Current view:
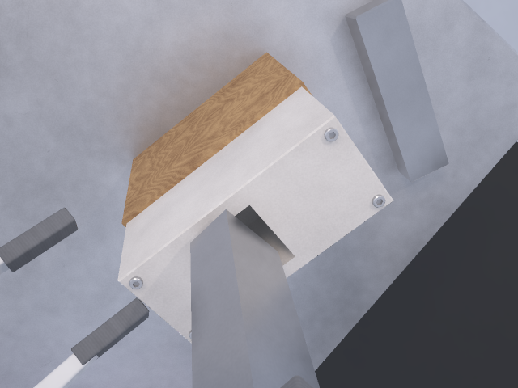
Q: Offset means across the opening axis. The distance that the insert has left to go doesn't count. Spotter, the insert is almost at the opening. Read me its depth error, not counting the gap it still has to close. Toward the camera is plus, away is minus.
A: +6 mm
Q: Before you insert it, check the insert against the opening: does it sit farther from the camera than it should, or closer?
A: Closer
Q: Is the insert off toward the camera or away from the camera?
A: toward the camera
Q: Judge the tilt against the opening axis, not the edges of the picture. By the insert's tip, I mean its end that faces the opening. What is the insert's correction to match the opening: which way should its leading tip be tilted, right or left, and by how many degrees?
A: Left, 2.5 degrees
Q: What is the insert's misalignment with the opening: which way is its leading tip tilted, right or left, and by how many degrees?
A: Right, 2.5 degrees
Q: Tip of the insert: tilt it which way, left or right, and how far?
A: 2.5° to the left
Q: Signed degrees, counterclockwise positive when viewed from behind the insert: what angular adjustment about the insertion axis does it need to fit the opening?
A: -7.7
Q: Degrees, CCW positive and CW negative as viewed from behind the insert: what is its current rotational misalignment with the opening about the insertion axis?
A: 7.7°
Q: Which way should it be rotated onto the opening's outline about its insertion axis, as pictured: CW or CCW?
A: CW
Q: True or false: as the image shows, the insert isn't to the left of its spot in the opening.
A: False
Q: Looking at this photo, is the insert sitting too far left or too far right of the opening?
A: It's sitting too far left.
